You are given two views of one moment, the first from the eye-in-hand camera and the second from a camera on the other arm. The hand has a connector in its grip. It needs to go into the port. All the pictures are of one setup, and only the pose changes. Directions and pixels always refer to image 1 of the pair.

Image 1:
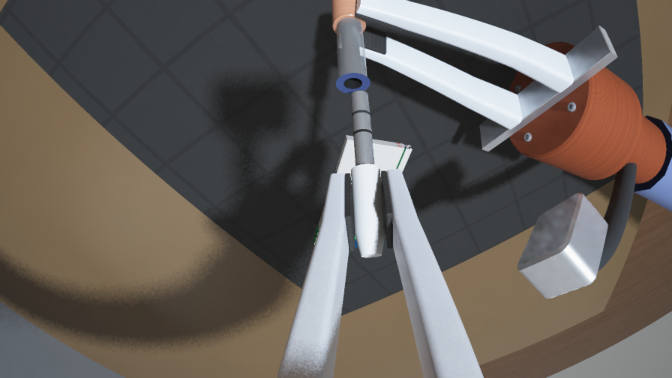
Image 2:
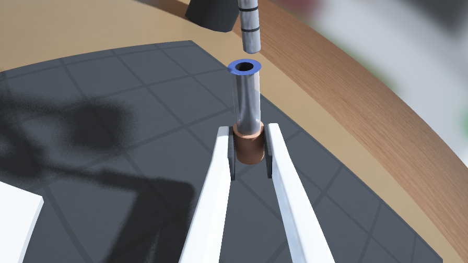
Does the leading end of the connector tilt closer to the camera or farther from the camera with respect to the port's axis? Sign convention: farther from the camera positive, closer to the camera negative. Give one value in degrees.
-2
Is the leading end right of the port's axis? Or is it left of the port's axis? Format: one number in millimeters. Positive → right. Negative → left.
2.0
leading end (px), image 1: [359, 93]
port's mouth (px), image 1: [353, 83]
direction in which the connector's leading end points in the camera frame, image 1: [-0.04, -0.94, 0.34]

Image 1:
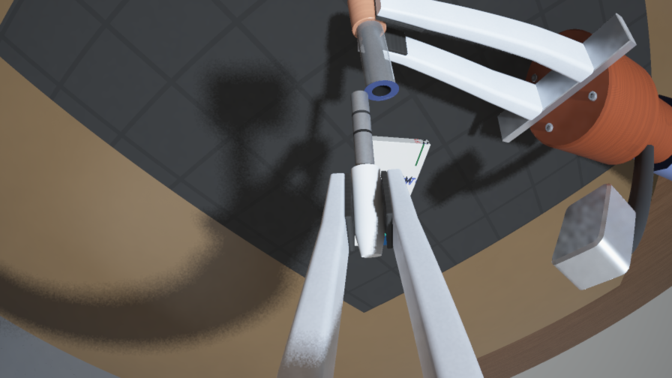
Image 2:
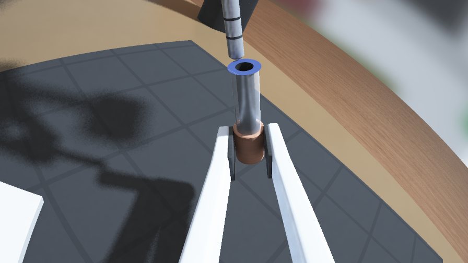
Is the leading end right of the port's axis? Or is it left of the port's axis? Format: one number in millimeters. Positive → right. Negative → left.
-8.2
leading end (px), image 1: [359, 93]
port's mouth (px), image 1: [381, 90]
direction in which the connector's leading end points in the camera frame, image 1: [-0.04, -0.94, 0.34]

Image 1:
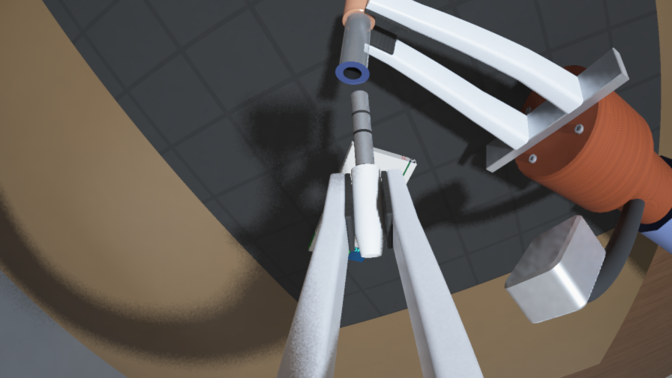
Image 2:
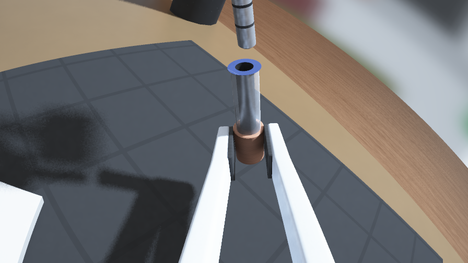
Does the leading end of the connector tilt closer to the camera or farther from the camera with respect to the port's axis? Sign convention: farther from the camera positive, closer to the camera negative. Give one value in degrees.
-6
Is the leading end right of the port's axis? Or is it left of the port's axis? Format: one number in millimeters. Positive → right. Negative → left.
3.3
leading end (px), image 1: [359, 93]
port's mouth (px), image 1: [352, 73]
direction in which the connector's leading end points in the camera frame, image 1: [-0.04, -0.94, 0.34]

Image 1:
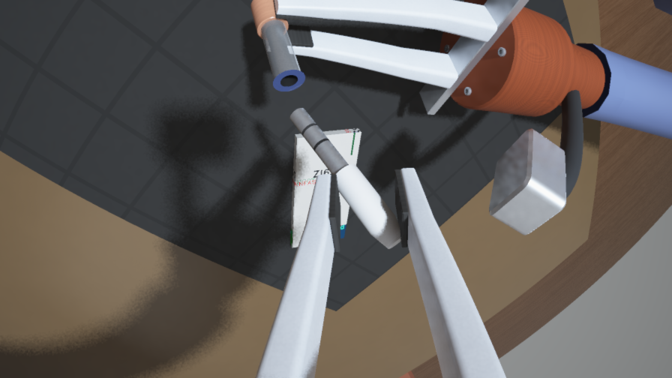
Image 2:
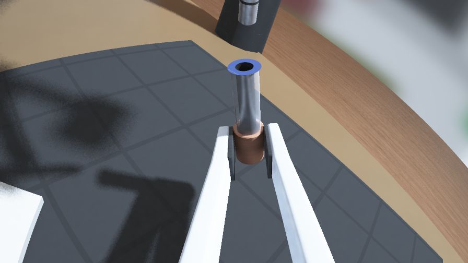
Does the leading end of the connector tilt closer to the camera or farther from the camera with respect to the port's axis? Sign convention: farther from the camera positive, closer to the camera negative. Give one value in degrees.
1
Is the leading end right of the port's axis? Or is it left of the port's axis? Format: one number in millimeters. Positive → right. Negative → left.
-1.0
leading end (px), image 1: [296, 112]
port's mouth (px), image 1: [289, 80]
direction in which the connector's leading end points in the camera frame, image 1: [-0.56, -0.75, 0.35]

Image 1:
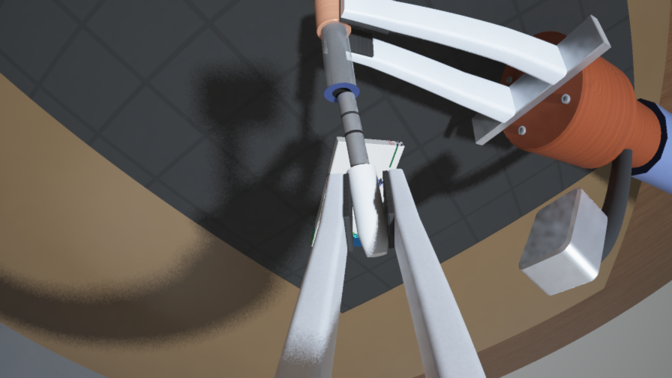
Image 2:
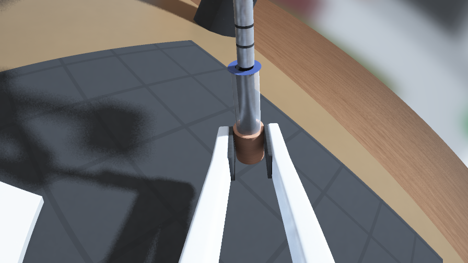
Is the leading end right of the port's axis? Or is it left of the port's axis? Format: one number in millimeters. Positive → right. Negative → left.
1.3
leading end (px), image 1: [345, 94]
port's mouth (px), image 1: [341, 93]
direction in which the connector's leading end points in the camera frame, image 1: [-0.15, -0.93, 0.34]

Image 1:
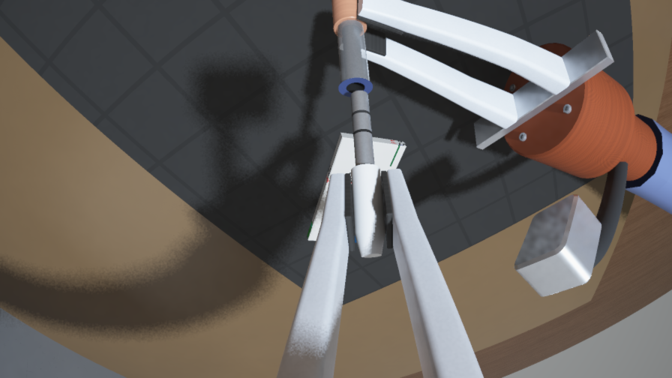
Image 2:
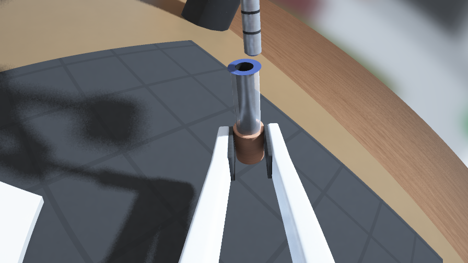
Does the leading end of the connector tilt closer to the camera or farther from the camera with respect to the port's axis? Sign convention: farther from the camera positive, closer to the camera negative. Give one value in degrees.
0
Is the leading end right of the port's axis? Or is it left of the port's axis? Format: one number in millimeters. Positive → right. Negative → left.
1.1
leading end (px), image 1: [359, 93]
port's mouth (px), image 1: [355, 87]
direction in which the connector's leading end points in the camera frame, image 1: [-0.04, -0.94, 0.34]
